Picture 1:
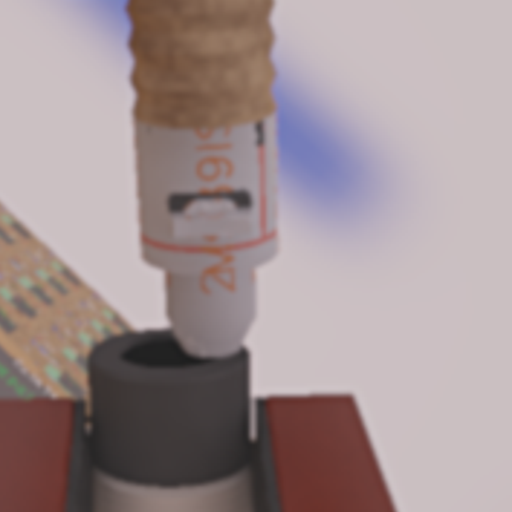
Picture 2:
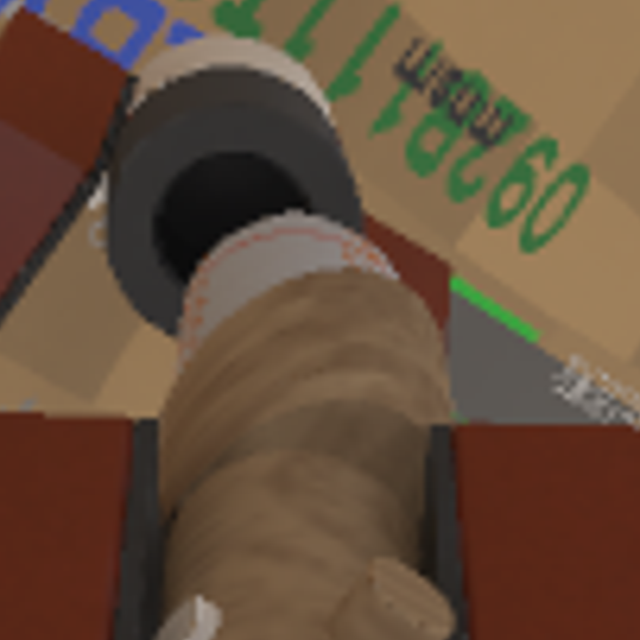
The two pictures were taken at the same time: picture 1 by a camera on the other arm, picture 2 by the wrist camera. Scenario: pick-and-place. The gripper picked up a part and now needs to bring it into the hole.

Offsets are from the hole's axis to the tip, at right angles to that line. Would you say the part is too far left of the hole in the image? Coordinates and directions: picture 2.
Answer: No
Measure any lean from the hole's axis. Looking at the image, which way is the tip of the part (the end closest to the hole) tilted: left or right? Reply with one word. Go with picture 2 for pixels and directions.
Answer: right
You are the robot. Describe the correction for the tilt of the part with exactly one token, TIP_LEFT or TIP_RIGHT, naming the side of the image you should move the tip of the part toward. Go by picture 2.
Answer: TIP_LEFT
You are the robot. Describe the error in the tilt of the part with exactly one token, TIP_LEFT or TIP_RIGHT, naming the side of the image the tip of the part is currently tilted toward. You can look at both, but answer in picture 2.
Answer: TIP_RIGHT
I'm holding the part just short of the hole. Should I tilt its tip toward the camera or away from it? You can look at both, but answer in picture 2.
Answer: Away from the camera.
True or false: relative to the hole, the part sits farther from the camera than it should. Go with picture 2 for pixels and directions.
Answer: True
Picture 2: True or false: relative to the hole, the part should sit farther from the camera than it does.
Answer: False
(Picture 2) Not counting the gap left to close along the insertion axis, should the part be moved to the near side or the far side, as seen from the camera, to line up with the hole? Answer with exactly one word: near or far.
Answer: near
